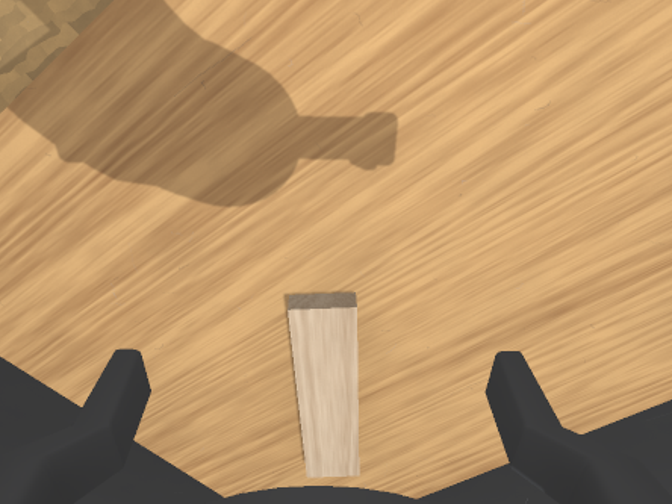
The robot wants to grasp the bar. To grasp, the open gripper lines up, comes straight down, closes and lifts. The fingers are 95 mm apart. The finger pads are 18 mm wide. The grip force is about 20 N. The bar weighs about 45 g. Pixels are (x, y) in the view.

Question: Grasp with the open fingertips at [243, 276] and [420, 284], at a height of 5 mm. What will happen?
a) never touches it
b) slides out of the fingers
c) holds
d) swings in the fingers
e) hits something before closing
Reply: a
